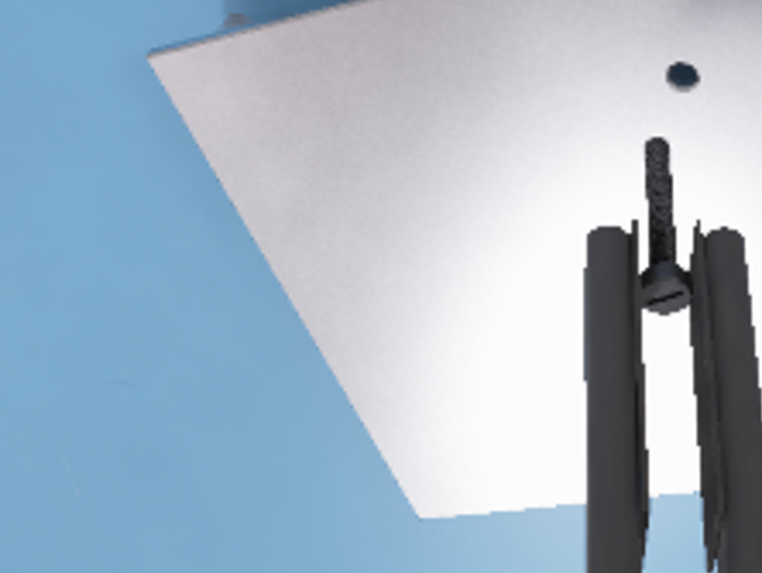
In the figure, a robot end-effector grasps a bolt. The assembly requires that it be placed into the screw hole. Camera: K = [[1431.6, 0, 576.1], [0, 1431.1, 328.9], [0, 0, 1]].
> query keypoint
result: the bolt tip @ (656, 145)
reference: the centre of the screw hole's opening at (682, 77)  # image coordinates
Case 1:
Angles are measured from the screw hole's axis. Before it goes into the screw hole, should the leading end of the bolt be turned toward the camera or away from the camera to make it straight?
away
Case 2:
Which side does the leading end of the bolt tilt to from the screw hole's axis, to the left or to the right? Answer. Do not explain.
Left
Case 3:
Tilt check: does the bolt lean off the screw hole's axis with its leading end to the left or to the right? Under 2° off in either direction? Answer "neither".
Left
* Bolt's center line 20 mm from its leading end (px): (664, 277)
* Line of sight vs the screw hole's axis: 32°
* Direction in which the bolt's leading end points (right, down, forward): [0.00, -0.75, 0.66]
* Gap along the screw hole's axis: 15 mm
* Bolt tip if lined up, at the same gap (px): (661, 148)
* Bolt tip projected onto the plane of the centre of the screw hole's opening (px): (677, 75)
